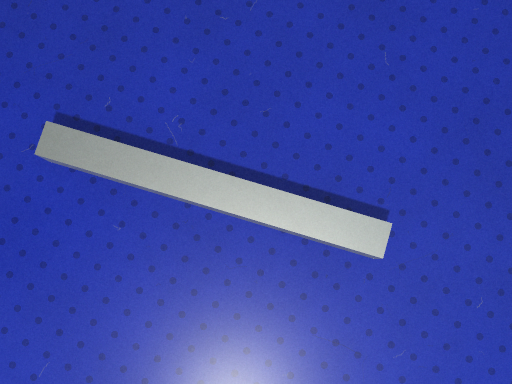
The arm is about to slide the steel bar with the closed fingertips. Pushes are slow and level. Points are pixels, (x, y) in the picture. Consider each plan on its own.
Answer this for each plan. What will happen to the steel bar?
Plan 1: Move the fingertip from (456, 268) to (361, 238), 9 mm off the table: It slides along with almost no turn.
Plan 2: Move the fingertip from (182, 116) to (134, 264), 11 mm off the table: It slides, and turns counterclockwise by about 35° (seen from above).
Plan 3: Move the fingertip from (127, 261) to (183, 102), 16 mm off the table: It slides, and turns clockwise by about 35° (seen from above).
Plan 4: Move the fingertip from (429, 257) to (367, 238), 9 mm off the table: It slides along with almost no turn.
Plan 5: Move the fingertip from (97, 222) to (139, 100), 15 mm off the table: It slides, and turns clockwise by about 30° (seen from above).
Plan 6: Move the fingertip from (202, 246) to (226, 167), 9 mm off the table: It slides, and turns counterclockwise by about 20° (seen from above).
